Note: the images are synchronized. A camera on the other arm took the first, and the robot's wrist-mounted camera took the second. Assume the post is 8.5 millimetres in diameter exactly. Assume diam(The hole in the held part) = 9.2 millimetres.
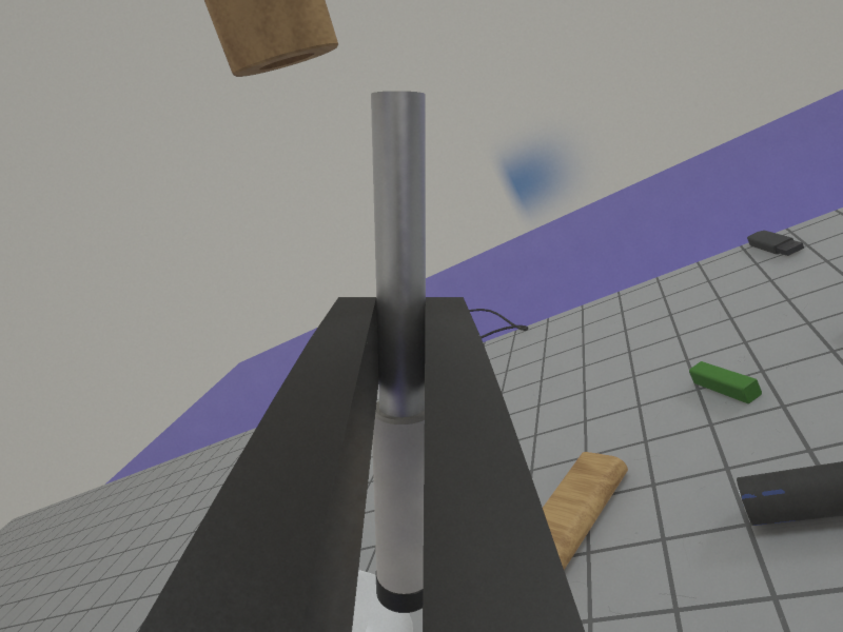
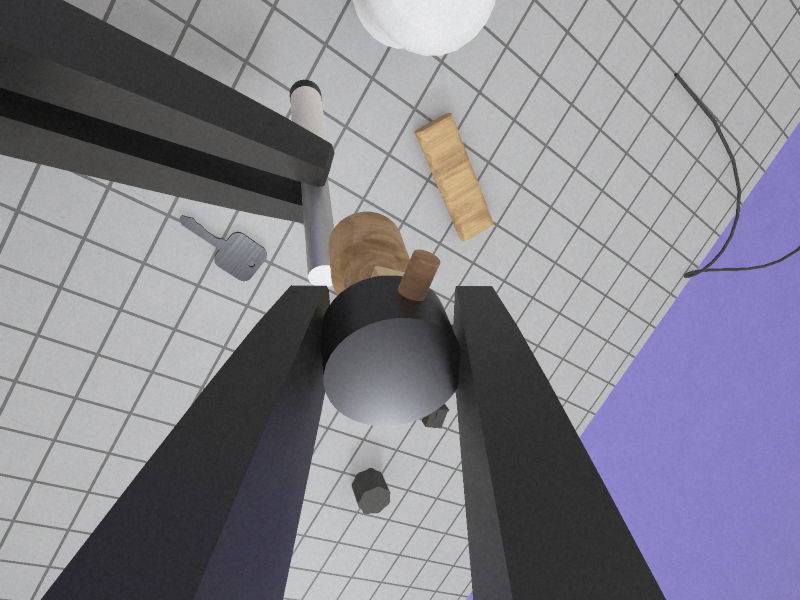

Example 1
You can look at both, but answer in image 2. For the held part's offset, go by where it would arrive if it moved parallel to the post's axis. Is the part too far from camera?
No

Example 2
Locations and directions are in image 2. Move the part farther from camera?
Yes

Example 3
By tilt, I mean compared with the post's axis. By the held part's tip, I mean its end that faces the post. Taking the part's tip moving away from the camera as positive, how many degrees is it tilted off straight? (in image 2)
16.9°

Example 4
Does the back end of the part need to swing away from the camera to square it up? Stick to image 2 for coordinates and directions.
Yes

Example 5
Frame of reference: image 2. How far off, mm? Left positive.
-11.3 mm

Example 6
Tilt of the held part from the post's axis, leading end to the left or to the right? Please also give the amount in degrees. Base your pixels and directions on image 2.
0.0 deg
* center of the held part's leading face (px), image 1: (287,61)
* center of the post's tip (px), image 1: (398,94)
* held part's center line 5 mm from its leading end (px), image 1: (275,27)
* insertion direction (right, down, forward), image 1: [0.00, 0.96, 0.28]
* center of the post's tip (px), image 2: (324,276)
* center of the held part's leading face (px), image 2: (365,245)
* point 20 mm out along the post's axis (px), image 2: (330,337)
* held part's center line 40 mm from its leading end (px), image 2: (389,351)
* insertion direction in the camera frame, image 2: [-0.18, -0.76, 0.63]
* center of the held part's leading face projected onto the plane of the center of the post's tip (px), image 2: (362,230)
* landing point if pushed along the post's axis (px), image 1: (289,97)
